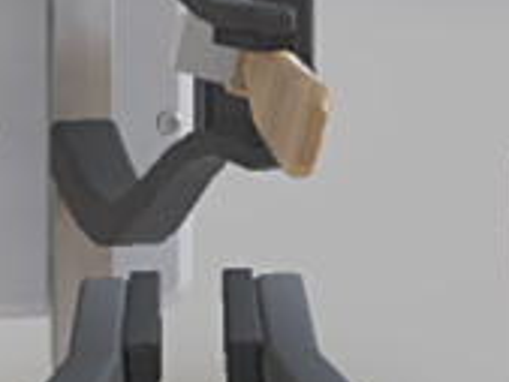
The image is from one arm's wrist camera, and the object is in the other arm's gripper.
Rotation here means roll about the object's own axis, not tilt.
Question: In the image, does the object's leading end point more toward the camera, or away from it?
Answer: Toward

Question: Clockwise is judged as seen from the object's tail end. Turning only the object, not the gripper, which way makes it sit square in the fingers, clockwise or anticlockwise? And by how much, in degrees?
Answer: Clockwise, 14°

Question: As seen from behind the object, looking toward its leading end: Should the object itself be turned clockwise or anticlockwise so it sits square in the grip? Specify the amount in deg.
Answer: Clockwise, 14°
